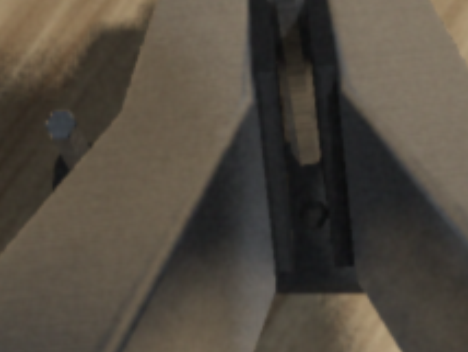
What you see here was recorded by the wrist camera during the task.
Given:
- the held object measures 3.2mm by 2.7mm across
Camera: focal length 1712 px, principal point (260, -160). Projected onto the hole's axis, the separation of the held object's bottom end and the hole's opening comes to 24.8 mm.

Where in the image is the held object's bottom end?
(308, 151)
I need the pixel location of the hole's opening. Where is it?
(313, 214)
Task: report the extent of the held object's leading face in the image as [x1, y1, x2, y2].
[293, 138, 323, 165]
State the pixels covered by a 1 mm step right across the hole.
9.0
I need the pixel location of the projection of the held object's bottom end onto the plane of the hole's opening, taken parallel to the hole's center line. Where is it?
(315, 214)
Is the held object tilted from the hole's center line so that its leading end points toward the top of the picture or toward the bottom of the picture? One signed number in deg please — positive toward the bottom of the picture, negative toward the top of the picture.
9
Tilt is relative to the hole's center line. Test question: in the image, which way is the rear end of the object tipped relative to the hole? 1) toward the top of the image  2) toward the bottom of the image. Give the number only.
1
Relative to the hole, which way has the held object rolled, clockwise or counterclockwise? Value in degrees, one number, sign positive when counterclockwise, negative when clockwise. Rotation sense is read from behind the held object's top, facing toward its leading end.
5
